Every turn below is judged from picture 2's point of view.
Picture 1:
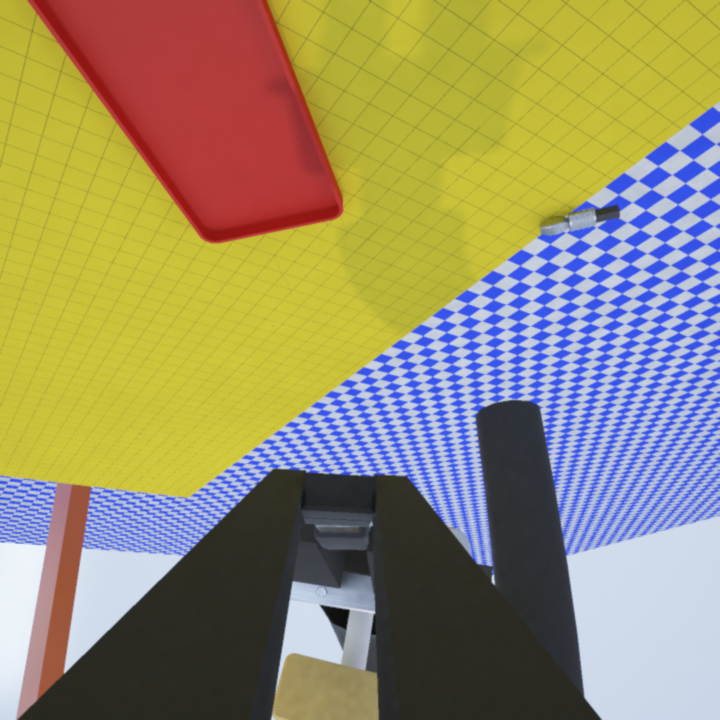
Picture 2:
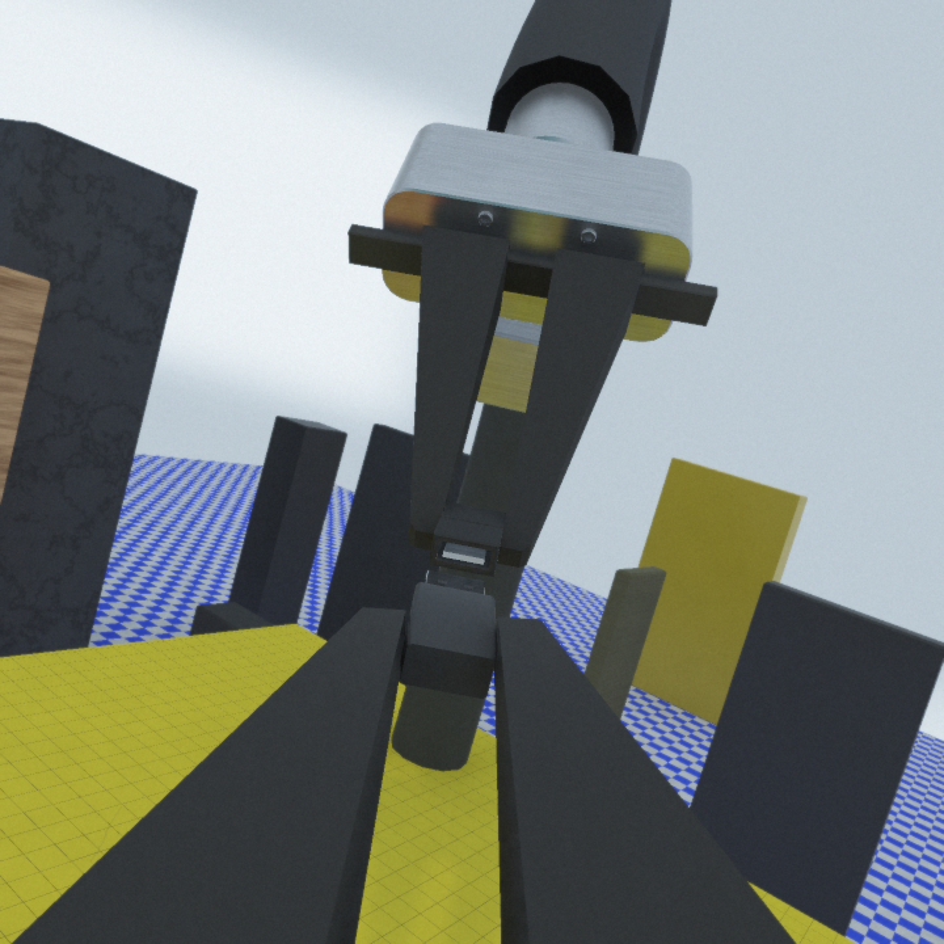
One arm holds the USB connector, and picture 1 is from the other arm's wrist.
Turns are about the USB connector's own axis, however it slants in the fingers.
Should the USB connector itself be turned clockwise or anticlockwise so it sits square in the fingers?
anticlockwise
